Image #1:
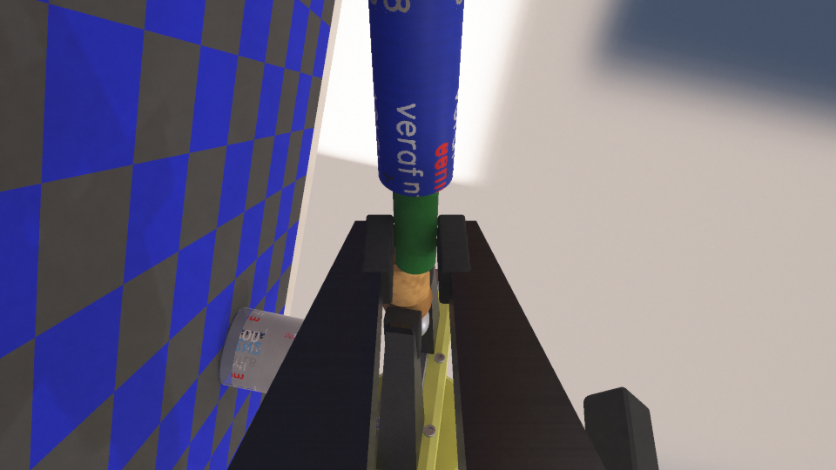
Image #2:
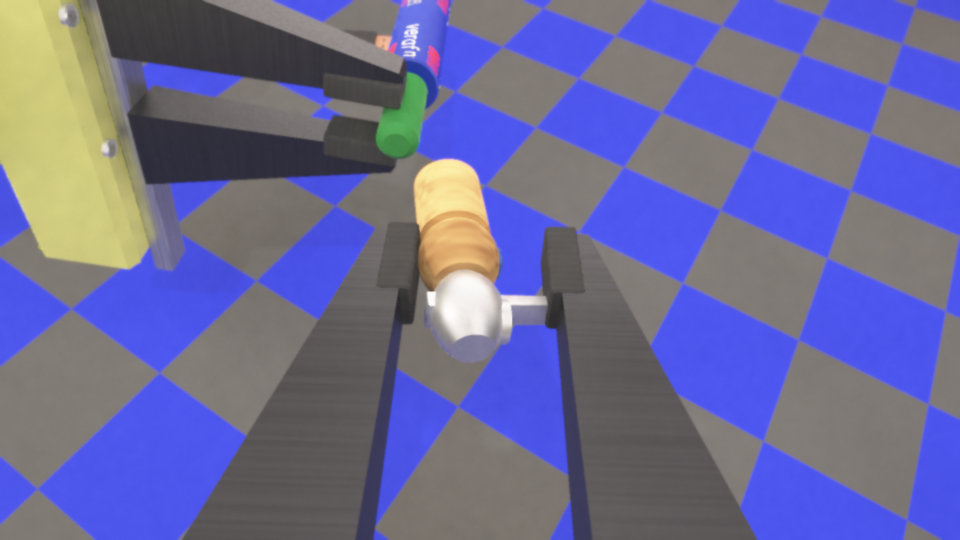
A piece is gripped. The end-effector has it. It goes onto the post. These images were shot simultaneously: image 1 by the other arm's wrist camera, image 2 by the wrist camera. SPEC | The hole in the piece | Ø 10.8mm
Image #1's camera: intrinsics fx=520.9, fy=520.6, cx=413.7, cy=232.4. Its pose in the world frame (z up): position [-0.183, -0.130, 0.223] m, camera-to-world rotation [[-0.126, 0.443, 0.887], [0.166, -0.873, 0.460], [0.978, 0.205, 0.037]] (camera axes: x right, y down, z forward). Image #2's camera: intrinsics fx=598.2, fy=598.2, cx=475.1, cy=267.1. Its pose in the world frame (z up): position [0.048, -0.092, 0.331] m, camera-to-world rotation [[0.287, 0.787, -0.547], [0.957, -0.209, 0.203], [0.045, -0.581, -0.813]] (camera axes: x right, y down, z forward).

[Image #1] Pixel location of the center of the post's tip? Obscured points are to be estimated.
[415, 264]
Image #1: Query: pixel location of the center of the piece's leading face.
[401, 249]
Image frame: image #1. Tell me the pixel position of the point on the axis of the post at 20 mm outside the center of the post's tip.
[415, 312]
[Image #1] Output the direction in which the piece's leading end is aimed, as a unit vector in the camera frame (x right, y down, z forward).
[-0.04, -0.61, -0.79]
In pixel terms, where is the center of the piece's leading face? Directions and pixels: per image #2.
[446, 186]
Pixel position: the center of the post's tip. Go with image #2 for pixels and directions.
[396, 145]
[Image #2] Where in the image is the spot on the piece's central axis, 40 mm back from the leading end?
[466, 308]
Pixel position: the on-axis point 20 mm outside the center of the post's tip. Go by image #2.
[385, 196]
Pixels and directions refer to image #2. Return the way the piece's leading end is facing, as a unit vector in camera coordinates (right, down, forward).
[-0.13, -0.68, 0.72]
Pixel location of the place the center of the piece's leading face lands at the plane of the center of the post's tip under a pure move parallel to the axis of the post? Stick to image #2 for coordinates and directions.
[448, 166]
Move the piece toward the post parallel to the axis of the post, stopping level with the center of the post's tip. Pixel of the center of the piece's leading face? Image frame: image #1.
[401, 229]
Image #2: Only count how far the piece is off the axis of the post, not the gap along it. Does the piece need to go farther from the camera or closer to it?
Closer to the camera, by 3.6 mm.
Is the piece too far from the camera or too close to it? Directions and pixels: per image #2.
Too far from the camera, by 3.6 mm.
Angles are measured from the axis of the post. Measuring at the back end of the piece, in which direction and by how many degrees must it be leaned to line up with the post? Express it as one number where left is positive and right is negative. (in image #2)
+8°
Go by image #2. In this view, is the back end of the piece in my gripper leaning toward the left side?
No
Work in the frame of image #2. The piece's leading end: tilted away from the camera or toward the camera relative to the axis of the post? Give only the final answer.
away
